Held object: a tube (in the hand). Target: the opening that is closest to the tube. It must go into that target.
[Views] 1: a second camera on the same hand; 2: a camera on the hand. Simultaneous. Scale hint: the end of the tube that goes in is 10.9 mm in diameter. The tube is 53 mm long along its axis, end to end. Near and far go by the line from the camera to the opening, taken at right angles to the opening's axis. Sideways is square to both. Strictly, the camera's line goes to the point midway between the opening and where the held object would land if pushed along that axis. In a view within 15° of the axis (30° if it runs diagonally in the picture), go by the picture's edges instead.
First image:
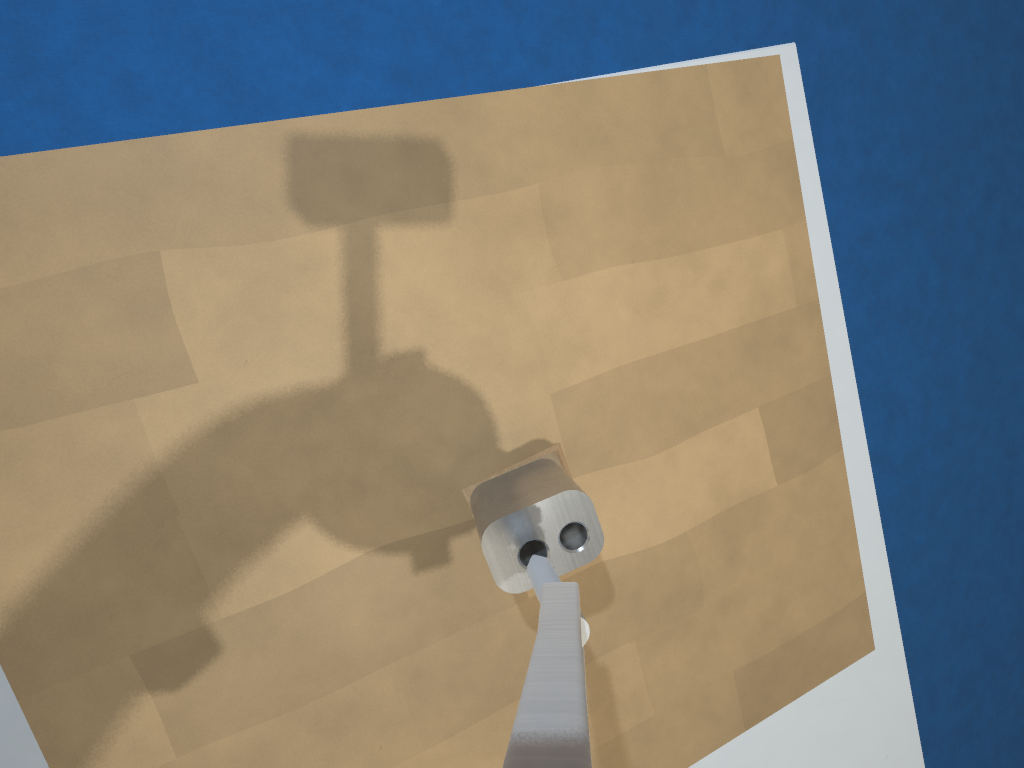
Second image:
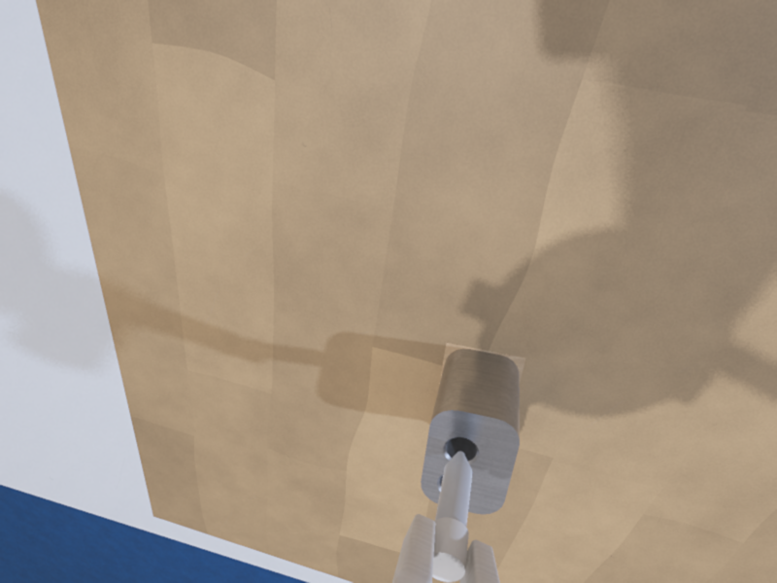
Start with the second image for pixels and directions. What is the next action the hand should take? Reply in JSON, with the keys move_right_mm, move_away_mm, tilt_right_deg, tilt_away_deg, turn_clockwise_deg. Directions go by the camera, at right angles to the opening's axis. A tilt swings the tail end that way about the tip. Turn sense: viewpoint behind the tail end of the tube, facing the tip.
{"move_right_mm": -0.1, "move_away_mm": 0.4, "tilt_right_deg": 0, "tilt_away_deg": 0, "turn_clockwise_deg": 0}
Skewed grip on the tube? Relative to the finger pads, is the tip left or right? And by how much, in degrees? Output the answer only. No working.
0 degrees
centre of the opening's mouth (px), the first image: (534, 555)
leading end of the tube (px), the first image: (534, 557)
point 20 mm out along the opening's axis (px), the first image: (545, 578)
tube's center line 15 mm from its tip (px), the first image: (542, 575)
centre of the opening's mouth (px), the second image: (461, 451)
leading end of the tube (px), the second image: (460, 453)
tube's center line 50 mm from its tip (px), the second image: (445, 560)
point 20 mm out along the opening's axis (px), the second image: (455, 487)
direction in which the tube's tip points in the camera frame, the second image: [0.23, -0.41, 0.88]
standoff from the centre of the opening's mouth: 2.0 mm
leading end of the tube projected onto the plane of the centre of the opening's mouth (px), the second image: (461, 450)
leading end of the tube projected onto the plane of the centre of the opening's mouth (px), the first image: (533, 555)
